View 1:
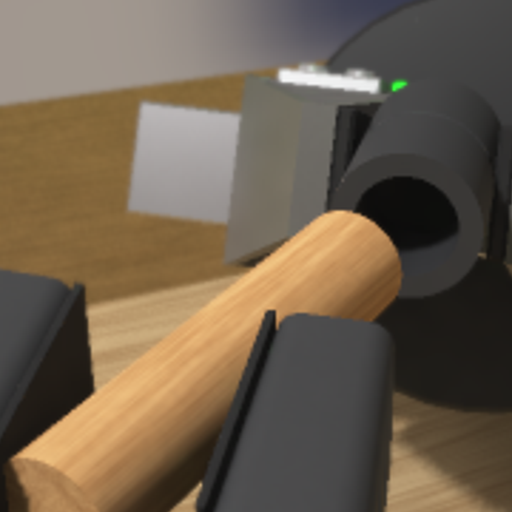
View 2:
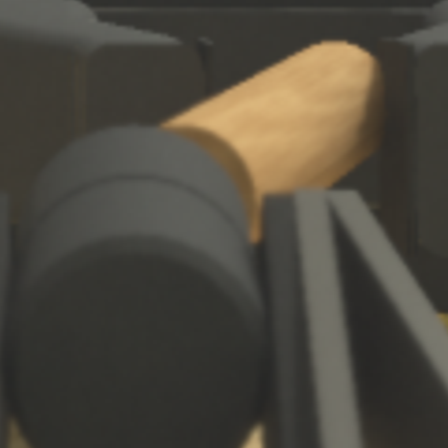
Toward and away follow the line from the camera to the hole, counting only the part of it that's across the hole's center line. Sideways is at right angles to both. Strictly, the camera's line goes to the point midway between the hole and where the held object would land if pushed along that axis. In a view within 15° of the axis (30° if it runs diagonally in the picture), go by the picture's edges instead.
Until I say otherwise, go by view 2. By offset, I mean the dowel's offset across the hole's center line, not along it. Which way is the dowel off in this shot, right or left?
It's off to the right.
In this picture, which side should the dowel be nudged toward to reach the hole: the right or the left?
It should be nudged toward the left.
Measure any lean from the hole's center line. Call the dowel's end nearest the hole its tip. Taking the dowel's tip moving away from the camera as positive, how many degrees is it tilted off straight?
-6°
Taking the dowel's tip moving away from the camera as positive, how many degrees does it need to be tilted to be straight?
6°
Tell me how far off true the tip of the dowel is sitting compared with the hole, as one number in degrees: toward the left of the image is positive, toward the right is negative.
18°
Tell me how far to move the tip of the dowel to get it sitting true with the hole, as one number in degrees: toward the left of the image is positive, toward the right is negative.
-18°
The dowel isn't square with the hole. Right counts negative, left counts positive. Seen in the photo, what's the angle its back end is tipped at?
-18°
